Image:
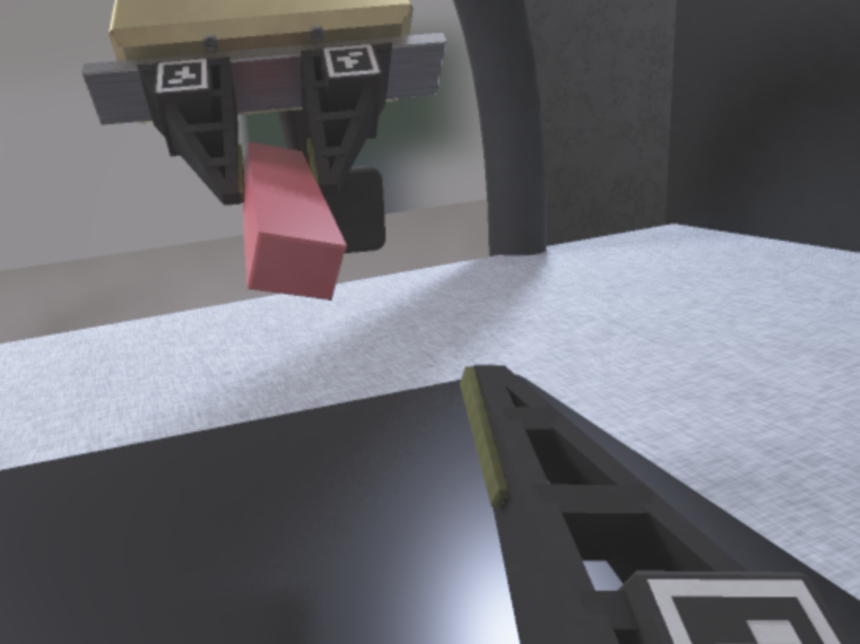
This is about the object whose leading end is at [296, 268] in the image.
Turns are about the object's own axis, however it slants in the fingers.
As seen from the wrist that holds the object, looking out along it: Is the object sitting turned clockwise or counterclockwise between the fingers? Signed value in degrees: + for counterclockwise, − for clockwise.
16
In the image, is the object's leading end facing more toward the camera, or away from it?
Toward
